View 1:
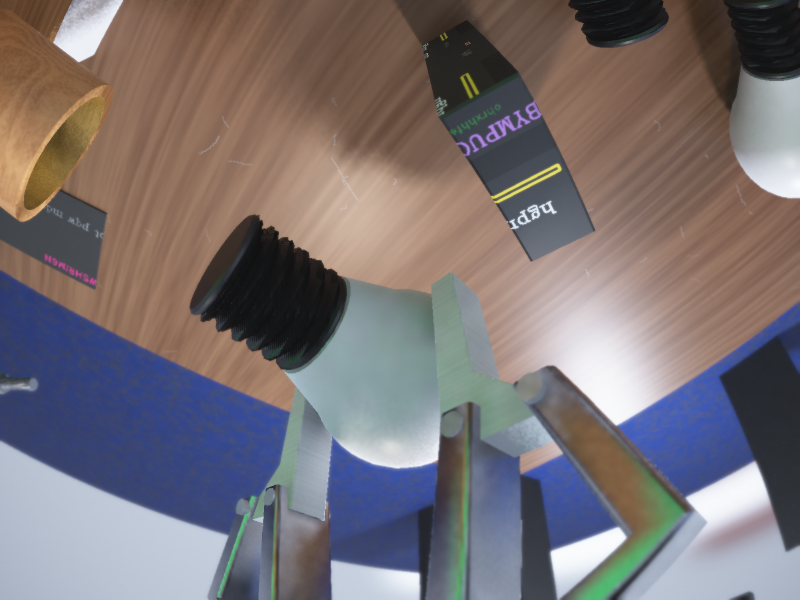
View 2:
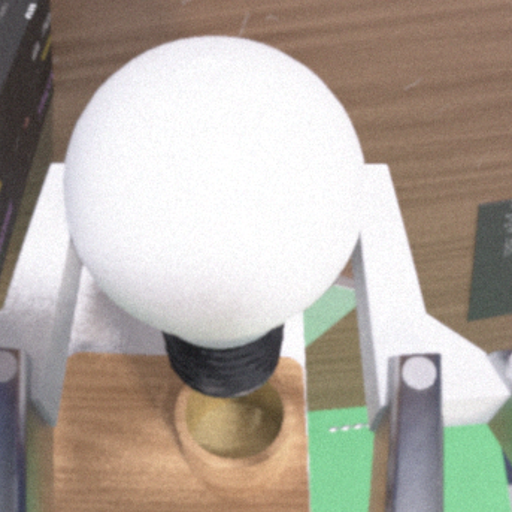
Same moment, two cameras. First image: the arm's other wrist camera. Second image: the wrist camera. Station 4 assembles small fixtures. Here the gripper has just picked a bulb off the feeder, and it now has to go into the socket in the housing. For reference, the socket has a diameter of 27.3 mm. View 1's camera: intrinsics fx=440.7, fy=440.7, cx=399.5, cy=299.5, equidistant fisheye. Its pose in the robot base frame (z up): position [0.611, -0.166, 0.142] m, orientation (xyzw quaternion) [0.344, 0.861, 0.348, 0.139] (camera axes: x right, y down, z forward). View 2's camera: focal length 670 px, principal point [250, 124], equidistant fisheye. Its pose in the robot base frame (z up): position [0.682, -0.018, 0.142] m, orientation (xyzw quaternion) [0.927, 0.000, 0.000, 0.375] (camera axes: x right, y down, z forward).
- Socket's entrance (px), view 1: [64, 153]
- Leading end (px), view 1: [219, 261]
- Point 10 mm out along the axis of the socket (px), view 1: [99, 179]
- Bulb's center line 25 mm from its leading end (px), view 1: [309, 321]
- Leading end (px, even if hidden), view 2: [225, 348]
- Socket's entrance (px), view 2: [234, 413]
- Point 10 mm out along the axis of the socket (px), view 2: [233, 399]
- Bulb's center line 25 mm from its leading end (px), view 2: [220, 290]
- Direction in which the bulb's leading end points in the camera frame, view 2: [0.00, 0.72, 0.70]
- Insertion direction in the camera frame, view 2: [0.00, 0.72, 0.70]
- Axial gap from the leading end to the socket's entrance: 41.5 mm
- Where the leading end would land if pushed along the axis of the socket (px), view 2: [229, 415]
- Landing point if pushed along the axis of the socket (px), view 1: [64, 150]

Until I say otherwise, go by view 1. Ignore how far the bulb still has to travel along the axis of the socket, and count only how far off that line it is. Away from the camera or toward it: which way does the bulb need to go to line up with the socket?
away

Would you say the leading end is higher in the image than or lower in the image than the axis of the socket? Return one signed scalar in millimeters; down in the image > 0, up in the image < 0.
-0.5

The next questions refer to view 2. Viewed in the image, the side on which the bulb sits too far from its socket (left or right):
Left

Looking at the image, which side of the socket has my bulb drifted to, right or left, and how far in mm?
Left, 1.3 mm

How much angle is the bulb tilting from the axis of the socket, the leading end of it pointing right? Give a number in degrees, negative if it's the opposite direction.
0
